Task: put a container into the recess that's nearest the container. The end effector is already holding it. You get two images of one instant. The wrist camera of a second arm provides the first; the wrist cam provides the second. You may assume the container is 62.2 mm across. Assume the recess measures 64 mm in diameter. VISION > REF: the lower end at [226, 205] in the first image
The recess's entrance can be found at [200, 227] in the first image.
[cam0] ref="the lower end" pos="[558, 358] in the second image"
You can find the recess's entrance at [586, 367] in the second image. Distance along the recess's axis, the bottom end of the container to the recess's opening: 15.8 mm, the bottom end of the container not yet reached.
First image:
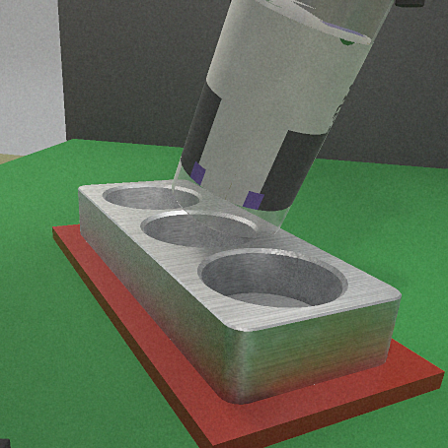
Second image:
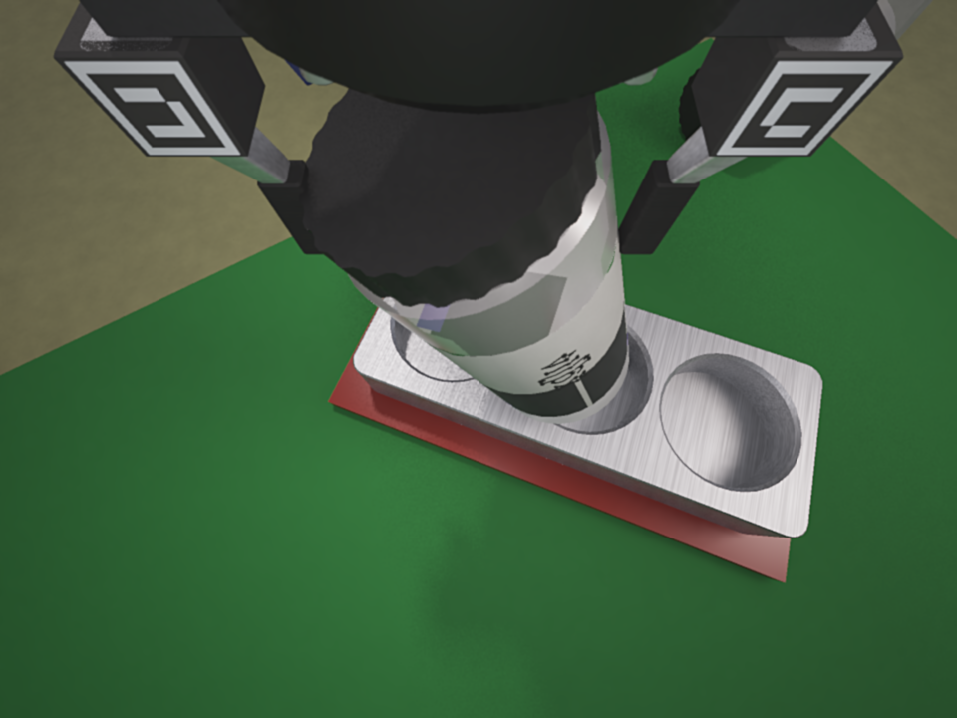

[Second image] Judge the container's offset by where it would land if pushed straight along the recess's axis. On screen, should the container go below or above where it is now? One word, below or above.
above
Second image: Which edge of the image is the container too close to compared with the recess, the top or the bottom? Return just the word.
bottom
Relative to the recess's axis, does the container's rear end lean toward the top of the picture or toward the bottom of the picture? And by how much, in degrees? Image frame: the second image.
Down, 1°
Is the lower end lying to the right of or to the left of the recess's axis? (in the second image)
Left
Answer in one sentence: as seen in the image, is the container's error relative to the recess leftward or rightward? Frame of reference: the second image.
Its error is leftward.
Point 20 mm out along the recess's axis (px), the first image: [202, 192]
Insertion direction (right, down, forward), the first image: [-0.05, 0.90, 0.43]
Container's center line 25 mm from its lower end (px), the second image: [547, 339]
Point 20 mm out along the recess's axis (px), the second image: [596, 353]
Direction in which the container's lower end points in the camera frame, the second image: [0.35, 0.31, 0.88]
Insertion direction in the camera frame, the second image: [0.00, 0.34, 0.94]
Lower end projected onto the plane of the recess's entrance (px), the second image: [552, 369]
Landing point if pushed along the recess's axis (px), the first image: [224, 234]
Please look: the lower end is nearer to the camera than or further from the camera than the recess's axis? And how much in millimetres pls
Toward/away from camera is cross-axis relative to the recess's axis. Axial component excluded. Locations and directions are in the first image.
Nearer, 10.2 mm
